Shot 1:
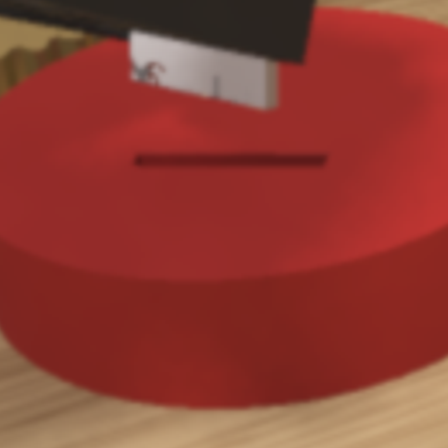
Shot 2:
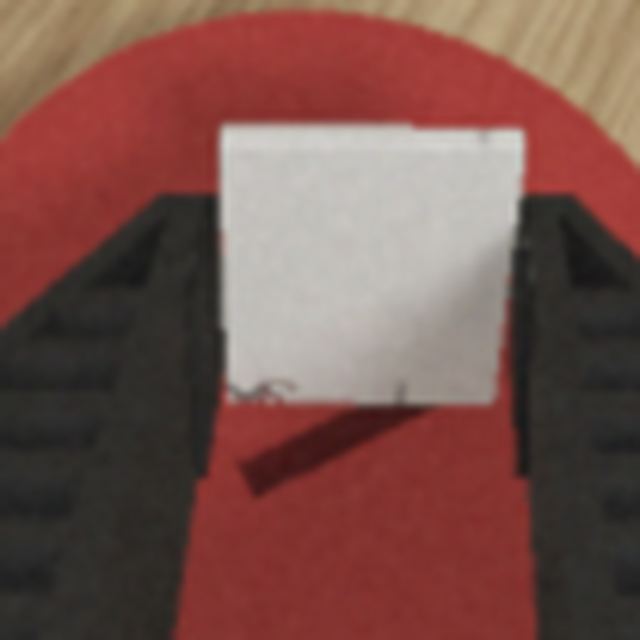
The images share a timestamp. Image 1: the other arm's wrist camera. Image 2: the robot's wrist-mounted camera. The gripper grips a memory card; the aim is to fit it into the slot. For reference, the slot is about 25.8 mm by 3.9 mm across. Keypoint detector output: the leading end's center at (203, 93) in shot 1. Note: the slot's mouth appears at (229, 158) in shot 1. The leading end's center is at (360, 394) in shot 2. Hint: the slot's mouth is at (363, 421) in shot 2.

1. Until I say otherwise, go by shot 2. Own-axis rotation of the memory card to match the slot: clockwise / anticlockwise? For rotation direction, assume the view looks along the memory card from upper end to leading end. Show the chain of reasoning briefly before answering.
Across its leading end, its midline runs from (228, 393) to (492, 395)
Matched to the slot, that would run from (245, 447) to (470, 344)
So it's rolled about 31° clockwise
Answer: anticlockwise
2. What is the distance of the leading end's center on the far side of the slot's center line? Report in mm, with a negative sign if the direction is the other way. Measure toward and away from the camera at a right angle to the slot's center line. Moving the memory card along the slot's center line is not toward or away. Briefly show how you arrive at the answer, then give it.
Shot 2: leading end at (360, 394), slot at (363, 421)
Shot 1: leading end at (203, 93), slot at (229, 158)
Let g be the gap along the axis, d the offset away from shot 2's camera, and s the offset to the right in shot 2
s ≈ -0.8 mm
In shot 2 it looks 2.3 mm out along the axis: 0.43 g + 0.9 d = 2.3
In shot 1 it looks 8.5 mm out along the axis: 0.89 g + 0.23 d - 0.38 s = 8.5
Solving: g = 9.8 mm, d = -2.1 mm
Answer: -2.1
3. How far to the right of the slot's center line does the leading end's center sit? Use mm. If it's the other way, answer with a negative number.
-0.8
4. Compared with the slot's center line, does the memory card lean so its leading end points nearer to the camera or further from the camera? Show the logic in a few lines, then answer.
If it were straight, the memory card would be seen about 26° from end-on
It's seen about 39° from end-on
Its upper end leans 39 - 26 = 13° further from the camera, so its leading end points nearer to the camera
Answer: nearer
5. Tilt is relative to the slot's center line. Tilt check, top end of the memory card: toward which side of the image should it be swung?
Right
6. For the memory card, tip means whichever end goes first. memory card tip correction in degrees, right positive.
-7
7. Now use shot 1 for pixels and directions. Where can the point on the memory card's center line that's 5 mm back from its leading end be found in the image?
(202, 53)
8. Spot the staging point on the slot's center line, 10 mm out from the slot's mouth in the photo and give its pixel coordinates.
(219, 87)
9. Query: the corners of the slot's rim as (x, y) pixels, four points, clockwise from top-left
(139, 151), (328, 152), (322, 166), (131, 165)
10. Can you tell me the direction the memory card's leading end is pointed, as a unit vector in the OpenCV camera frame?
[-0.03, 0.89, 0.46]
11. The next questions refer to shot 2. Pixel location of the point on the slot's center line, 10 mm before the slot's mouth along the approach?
(374, 375)
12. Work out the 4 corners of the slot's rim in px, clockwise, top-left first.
(235, 463), (466, 349), (486, 381), (255, 497)
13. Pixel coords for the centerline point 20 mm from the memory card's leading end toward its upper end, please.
(367, 241)
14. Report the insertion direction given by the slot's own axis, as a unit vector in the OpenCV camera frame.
[-0.13, 0.46, 0.88]
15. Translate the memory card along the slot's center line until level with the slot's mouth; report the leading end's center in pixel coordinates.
(350, 438)
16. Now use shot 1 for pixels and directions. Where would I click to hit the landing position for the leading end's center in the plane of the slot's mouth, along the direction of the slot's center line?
(213, 162)
